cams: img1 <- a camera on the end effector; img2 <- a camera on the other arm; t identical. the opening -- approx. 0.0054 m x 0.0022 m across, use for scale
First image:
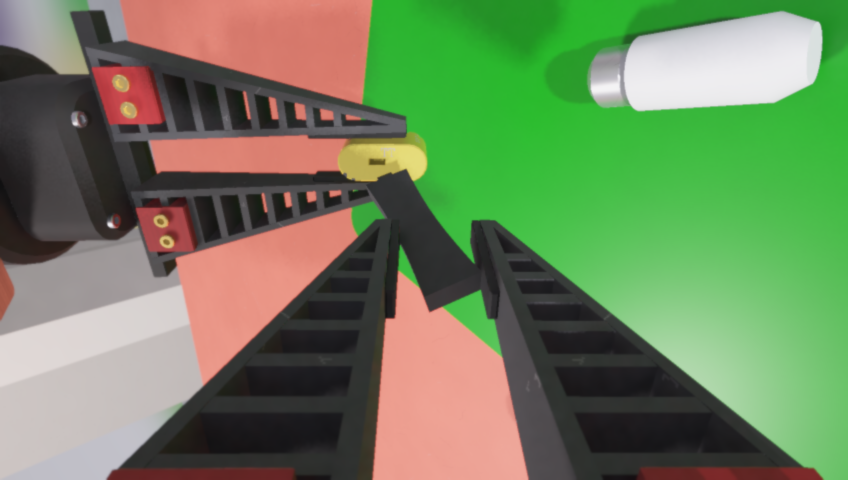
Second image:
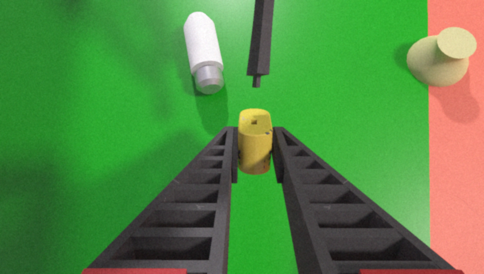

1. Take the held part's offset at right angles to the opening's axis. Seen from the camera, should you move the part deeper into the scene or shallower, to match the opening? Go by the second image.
Shallower
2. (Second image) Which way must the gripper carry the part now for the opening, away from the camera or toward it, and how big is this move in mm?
Toward the camera, 3 mm.
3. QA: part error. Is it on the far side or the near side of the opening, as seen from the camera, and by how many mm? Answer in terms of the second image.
Far side, 3 mm
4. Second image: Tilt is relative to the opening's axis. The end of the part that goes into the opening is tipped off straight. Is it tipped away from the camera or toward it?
toward
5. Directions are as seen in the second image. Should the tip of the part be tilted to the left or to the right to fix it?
The tip should be tilted to the right.
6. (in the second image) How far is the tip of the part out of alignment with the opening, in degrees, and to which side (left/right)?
4 degrees, left
